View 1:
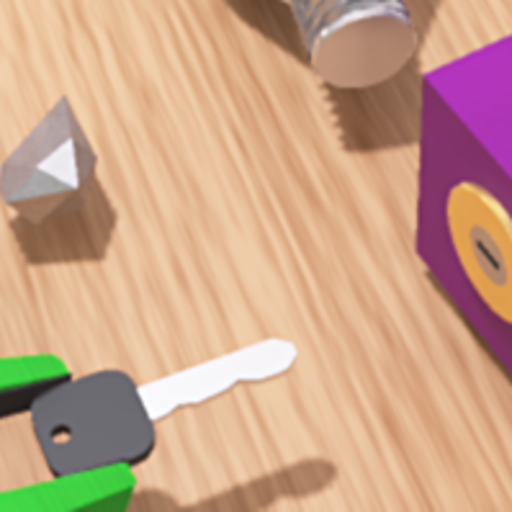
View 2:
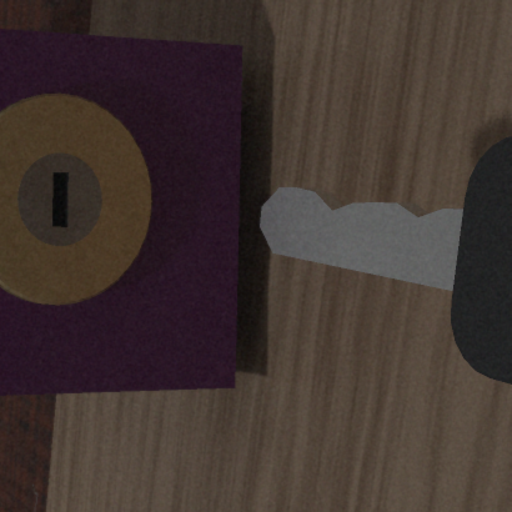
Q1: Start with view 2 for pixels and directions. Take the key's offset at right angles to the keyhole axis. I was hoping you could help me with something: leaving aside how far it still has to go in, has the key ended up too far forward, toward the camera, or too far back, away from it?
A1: back

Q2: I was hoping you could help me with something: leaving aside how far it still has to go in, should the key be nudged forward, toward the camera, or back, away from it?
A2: forward

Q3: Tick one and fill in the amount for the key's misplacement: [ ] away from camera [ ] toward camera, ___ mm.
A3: Away from camera, 5.2 mm

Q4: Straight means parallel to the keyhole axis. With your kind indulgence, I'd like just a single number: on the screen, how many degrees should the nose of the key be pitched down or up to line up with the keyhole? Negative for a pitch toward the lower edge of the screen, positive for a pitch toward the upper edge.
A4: -7°

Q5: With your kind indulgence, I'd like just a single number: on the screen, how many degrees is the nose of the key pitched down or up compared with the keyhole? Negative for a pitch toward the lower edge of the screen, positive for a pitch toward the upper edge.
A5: +7°

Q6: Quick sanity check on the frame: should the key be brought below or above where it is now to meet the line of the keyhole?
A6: Above
